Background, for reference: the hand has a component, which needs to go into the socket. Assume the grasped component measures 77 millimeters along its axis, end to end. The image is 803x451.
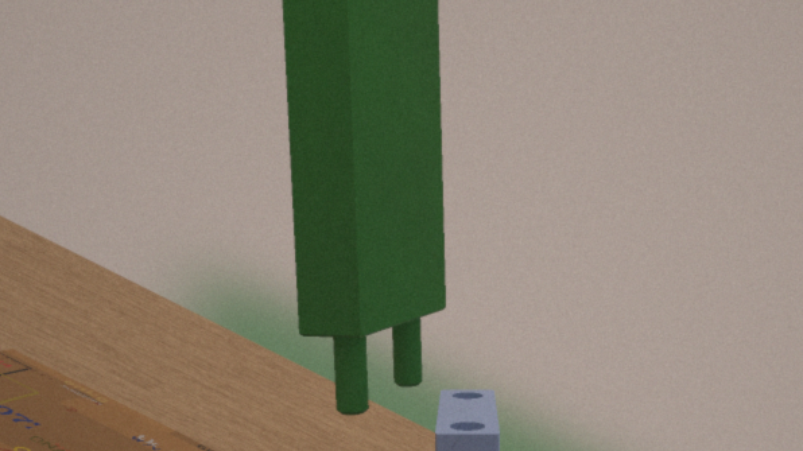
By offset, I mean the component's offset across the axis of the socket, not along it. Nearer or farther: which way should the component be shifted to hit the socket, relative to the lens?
Nearer

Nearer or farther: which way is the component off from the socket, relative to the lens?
Farther

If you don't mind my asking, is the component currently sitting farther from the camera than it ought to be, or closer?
farther

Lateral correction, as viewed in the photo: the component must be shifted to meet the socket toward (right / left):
Right
